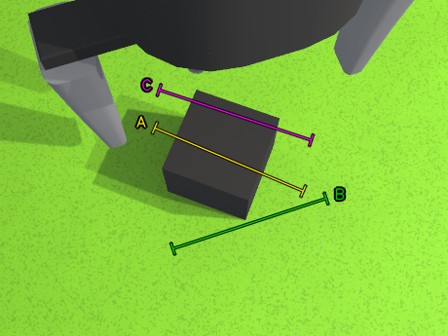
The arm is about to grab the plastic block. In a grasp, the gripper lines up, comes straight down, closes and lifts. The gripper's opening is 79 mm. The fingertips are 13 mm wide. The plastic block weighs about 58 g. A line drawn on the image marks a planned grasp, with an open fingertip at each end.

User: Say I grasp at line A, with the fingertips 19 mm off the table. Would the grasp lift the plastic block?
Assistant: Yes
